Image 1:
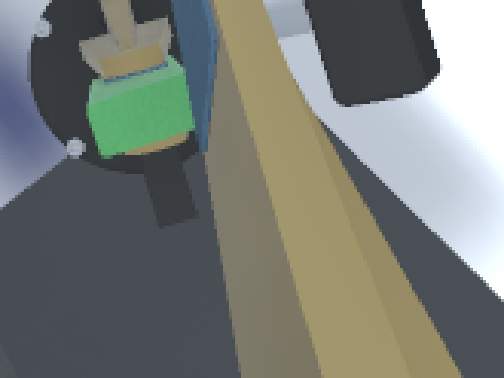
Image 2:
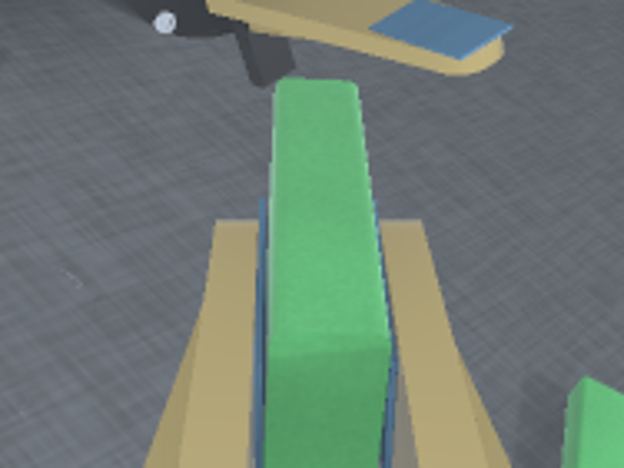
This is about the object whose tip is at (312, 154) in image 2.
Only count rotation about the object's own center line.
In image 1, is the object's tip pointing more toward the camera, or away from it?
Toward
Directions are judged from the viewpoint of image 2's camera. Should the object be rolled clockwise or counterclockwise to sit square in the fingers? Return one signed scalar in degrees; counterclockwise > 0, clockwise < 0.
3
